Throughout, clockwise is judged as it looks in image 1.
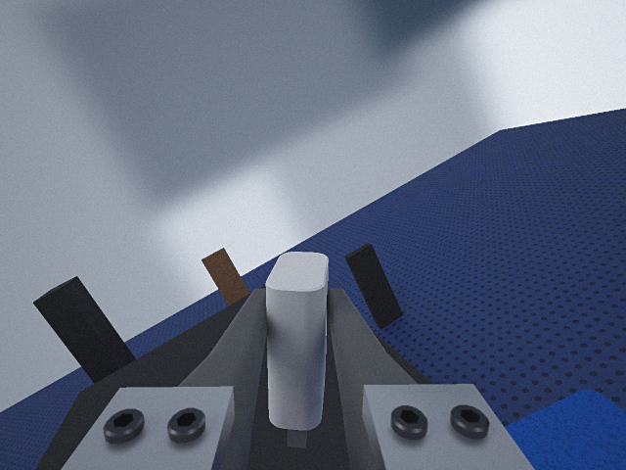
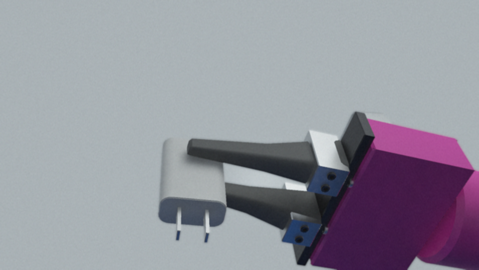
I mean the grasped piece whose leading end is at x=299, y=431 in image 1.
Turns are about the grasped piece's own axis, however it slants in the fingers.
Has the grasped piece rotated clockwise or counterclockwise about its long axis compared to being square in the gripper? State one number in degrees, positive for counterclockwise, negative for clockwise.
-7
